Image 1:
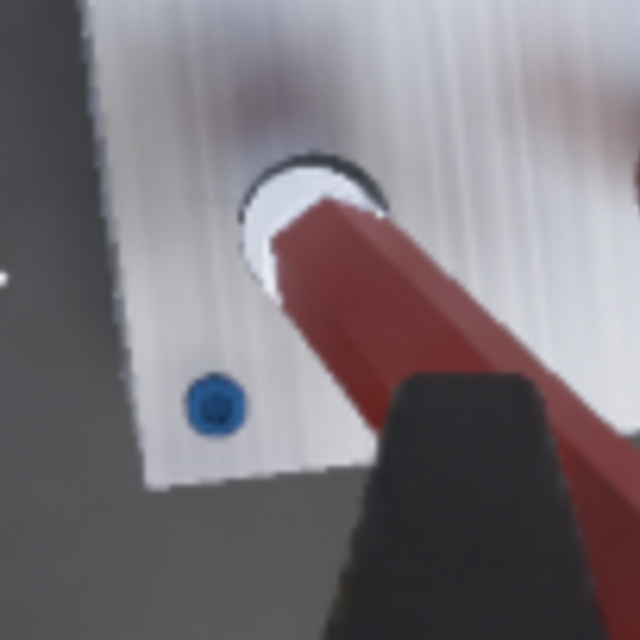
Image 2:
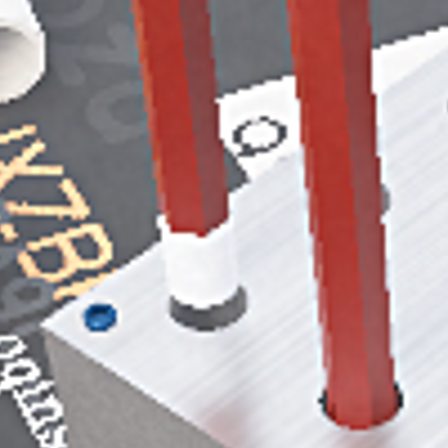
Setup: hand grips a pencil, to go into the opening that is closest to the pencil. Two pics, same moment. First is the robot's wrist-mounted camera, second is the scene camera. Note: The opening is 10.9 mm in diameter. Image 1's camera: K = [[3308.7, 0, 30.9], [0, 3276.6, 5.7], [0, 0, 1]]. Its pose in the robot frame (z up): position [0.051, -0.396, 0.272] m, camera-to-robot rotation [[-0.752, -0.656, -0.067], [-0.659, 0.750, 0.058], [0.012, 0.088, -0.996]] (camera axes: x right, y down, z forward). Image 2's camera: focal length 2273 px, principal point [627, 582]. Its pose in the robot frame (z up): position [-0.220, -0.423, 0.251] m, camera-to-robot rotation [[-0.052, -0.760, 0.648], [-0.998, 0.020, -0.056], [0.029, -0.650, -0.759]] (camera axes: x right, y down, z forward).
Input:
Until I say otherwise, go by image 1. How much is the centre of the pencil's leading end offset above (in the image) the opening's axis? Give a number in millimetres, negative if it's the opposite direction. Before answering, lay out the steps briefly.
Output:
Leading end at [306, 231], opening at [315, 229]
Gap along the axis ≈ 2.2 mm
Pushed straight in, it lands at [303, 226]
Its miss has a component of 3.0 px toward the top of the picture
Scale that way ≈ 13.94 px/mm
Offset = 3.0 / 13.94 = 0.2 mm
Final answer: 0.2

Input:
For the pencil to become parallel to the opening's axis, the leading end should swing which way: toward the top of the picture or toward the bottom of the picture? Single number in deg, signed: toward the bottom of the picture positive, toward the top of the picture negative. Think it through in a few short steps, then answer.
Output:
Leading end at [306, 231]
50 mm back along its center line: [433, 373]
If it were straight, that would be at [393, 372]
The difference has a component of 1.3 px toward the bottom of the picture
At about 17.88 px/mm, that's 1.3 / 17.88 = 0.1 mm
Its back end leans asin(0.1 / 50) = 0° that way
Final answer: 0
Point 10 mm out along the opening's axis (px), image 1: [329, 252]
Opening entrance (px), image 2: [208, 303]
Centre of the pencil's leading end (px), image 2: [203, 287]
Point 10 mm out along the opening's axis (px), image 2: [199, 246]
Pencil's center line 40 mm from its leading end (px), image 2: [175, 45]
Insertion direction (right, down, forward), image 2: [-0.03, 0.65, 0.76]
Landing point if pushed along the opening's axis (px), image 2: [205, 299]

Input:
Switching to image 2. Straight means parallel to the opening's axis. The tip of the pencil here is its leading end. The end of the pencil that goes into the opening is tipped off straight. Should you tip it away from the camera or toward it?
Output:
toward

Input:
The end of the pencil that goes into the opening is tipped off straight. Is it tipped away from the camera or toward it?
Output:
away
